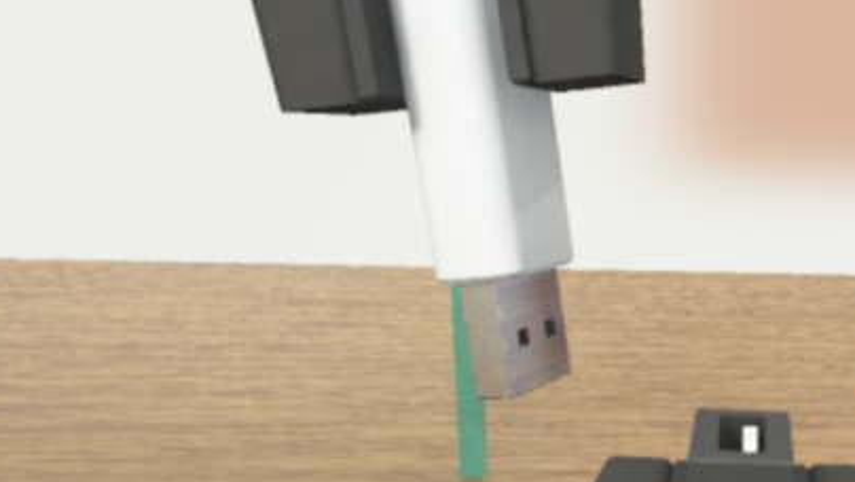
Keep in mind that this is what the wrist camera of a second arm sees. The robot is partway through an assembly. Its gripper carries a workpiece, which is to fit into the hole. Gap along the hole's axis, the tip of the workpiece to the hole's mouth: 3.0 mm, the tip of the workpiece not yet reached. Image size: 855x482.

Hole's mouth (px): (742, 432)
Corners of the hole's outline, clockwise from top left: (720, 415), (764, 416), (765, 452), (716, 450)
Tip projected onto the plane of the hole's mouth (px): (527, 413)
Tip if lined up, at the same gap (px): (743, 404)
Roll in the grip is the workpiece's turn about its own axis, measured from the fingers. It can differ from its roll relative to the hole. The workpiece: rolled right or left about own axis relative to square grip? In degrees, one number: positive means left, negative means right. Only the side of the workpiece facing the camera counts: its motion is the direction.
18
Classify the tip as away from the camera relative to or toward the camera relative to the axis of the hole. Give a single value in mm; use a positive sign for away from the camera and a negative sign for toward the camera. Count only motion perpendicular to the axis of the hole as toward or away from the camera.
6
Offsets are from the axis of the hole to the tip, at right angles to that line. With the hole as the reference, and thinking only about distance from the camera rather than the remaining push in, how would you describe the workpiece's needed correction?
Closer to the camera
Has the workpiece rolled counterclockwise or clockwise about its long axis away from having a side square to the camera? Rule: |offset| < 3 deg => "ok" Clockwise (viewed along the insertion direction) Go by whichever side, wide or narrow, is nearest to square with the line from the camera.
Clockwise
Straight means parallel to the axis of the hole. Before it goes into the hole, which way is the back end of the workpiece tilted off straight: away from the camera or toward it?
The back end is tilted 4° away from the camera.
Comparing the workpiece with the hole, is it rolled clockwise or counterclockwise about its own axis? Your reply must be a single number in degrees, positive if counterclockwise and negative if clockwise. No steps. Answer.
-21
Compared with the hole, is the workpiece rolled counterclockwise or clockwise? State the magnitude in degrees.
Clockwise, 21 deg
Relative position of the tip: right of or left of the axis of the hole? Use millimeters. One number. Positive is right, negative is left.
-22
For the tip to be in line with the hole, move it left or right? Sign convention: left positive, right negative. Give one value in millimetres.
-22
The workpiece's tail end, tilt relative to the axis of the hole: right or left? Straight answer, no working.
Left
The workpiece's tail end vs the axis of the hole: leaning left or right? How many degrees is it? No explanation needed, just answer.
Left, 8 deg
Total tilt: 9 deg
